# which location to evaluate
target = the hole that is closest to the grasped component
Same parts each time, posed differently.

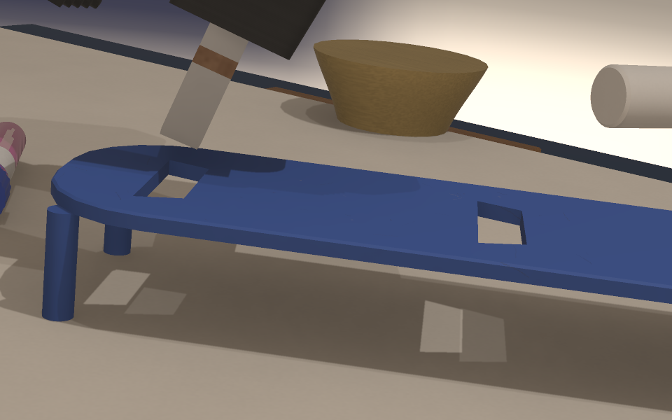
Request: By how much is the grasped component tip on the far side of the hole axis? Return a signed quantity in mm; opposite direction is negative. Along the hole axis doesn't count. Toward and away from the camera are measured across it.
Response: 15
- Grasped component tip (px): (181, 136)
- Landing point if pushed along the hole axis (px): (179, 158)
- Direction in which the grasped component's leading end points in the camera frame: [-0.43, 0.90, 0.09]

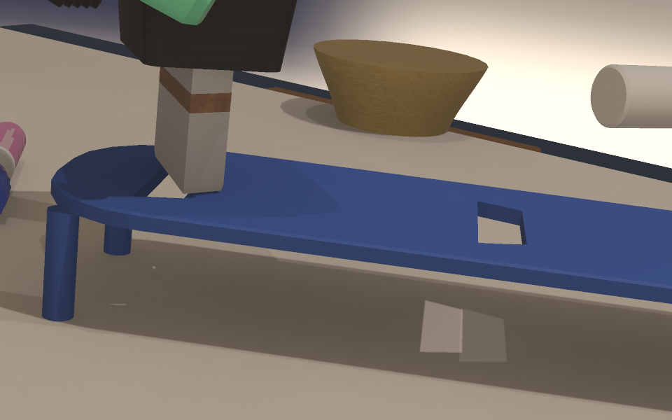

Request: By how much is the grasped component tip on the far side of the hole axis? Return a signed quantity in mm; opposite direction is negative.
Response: 2
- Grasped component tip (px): (188, 174)
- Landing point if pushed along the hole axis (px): (188, 177)
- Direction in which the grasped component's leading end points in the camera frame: [-0.11, 0.96, 0.27]

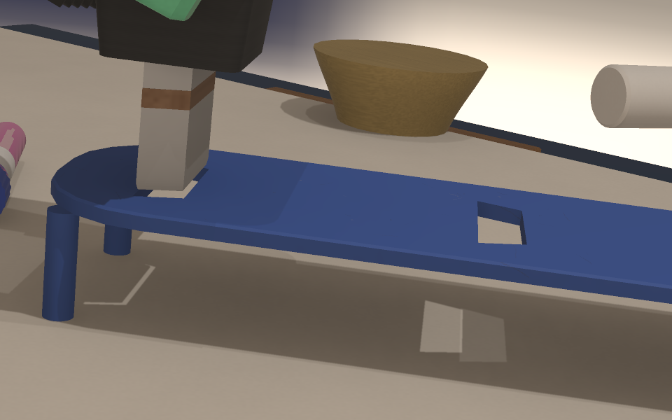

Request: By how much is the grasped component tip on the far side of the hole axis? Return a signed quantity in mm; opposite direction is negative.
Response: 0
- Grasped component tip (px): (175, 174)
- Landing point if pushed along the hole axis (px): (174, 180)
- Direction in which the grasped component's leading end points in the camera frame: [-0.11, 0.96, 0.27]
